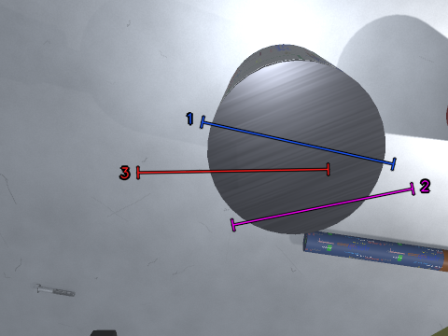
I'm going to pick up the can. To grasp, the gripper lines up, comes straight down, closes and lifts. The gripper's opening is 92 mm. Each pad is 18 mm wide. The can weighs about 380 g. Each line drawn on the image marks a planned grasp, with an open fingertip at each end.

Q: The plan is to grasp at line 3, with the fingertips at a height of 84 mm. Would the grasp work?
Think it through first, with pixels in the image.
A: Open fingertips: [138, 172] and [328, 169]
Way in: a finger hits the can at [335, 206].
Answer: No.
